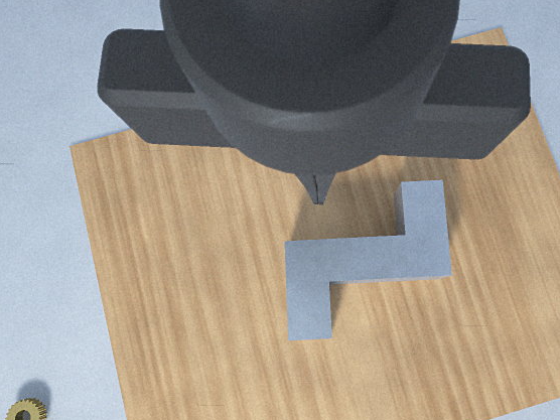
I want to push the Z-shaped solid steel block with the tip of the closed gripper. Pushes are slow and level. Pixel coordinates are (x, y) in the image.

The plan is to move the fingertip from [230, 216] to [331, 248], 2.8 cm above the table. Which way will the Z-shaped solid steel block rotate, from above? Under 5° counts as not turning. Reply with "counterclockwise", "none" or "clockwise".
counterclockwise
